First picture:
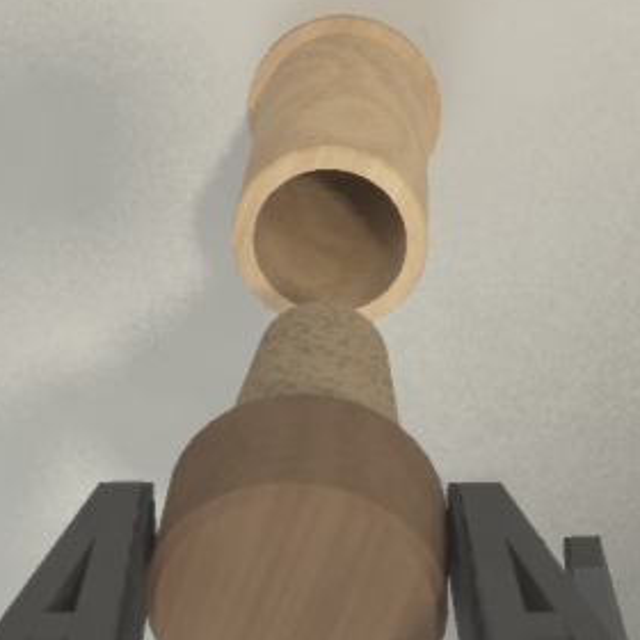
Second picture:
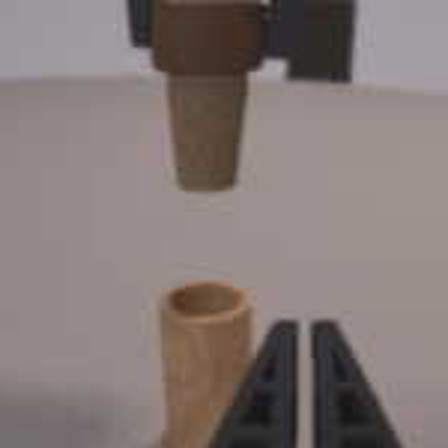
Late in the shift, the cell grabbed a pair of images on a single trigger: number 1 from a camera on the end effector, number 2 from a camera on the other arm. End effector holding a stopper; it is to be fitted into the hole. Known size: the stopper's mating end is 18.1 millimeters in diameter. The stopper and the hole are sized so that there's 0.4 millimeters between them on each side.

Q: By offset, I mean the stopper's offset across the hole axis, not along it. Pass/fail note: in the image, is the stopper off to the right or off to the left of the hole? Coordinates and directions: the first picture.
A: Off to the right
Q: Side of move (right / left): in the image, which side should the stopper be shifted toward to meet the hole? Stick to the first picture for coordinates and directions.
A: Left
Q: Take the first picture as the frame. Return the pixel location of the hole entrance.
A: (329,243)
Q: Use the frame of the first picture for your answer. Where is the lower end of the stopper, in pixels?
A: (322,361)
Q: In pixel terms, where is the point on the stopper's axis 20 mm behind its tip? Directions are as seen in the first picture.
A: (311,463)
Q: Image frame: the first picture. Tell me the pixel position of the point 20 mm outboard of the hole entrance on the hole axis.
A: (321,319)
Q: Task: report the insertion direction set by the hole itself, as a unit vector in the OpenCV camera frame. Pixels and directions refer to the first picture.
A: [0.04, -0.60, 0.80]
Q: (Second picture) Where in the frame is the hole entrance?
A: (205,299)
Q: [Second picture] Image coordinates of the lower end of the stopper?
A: (207,184)
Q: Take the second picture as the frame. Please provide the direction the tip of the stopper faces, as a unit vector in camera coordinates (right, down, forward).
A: [-0.06, 0.86, 0.51]
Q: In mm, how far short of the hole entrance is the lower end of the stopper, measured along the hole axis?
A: 30 mm
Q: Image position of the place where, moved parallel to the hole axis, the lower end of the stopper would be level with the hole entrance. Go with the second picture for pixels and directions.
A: (208,299)
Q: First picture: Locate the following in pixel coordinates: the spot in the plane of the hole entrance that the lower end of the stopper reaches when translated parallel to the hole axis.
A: (335,240)
